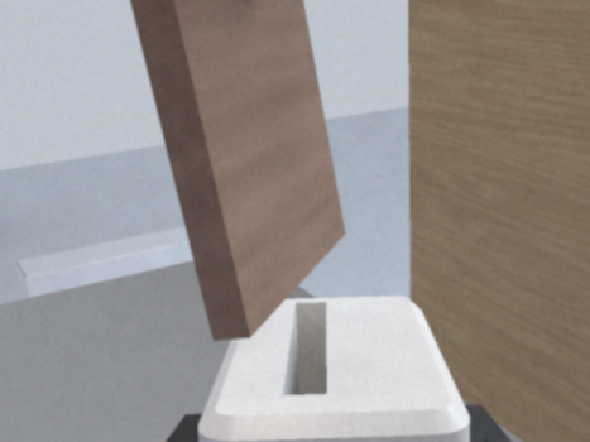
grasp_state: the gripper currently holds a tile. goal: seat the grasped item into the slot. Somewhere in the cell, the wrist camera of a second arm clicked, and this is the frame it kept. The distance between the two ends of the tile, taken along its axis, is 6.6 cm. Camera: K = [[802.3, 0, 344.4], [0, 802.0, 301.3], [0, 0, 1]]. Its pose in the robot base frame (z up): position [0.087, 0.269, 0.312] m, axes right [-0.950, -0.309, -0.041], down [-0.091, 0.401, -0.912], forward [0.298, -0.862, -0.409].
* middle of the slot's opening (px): (308, 340)
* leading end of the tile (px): (290, 279)
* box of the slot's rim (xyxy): [282, 301, 327, 395]
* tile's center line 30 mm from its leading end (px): (246, 62)
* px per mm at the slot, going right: 6.7
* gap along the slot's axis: 9.9 mm
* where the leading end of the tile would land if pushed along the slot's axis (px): (293, 345)
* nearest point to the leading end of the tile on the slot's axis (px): (305, 274)
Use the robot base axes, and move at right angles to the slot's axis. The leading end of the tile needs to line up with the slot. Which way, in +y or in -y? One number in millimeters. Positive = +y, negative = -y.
-3.0
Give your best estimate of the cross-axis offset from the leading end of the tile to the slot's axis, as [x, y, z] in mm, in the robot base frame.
[-1.1, -3.0, -0.5]
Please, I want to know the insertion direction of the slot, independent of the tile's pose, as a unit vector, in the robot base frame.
[-0.04, 0.17, -0.99]
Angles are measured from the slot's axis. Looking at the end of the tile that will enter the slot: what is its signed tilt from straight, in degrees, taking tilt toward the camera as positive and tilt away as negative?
-3.4°
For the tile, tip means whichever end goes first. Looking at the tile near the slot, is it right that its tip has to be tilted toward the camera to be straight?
Yes
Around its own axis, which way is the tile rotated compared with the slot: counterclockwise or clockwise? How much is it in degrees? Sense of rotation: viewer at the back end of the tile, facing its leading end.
clockwise, 16.4°
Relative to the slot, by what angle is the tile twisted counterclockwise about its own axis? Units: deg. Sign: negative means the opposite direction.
-16.4
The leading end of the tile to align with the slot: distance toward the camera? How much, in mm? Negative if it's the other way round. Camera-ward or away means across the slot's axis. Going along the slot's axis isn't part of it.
-2.4
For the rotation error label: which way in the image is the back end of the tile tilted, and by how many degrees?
Left, 8.8°
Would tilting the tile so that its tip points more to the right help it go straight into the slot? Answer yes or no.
no
